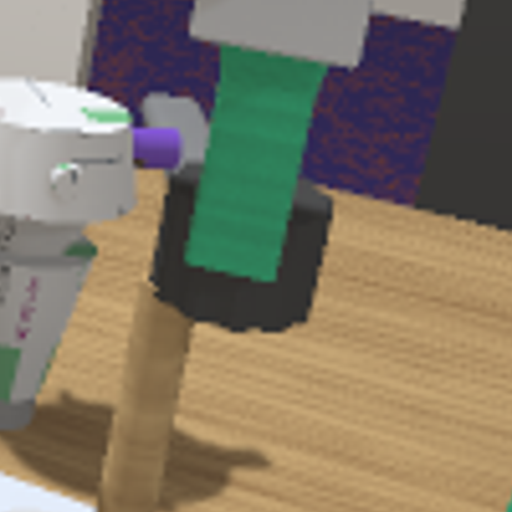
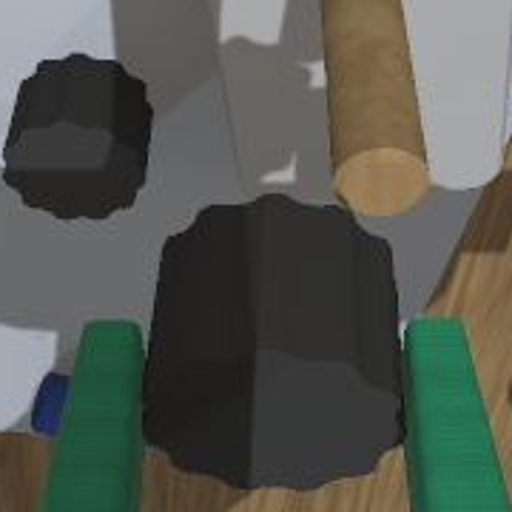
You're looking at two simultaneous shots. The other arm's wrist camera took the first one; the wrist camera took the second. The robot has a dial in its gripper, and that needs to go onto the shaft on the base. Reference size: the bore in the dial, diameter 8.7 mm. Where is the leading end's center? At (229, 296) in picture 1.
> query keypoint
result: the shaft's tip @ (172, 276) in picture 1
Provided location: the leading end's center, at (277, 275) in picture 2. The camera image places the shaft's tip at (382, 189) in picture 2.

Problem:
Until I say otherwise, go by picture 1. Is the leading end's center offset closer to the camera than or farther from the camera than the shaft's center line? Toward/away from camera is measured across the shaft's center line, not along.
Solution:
closer
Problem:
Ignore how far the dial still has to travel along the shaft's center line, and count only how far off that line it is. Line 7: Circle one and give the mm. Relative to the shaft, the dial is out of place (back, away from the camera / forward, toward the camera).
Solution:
Forward, toward the camera, 9 mm
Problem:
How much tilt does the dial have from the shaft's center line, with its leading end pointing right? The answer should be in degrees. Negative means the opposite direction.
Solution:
0
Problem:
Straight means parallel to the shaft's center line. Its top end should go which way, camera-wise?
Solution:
Away from the camera.
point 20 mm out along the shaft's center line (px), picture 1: (199, 140)
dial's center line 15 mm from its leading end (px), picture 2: (271, 424)
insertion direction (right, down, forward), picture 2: [0.00, -0.70, 0.71]
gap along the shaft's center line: 3 mm
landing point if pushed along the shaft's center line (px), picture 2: (277, 252)
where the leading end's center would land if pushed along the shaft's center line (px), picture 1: (225, 314)
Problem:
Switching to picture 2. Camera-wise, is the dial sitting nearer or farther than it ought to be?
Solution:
farther
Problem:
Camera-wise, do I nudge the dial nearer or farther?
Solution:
nearer
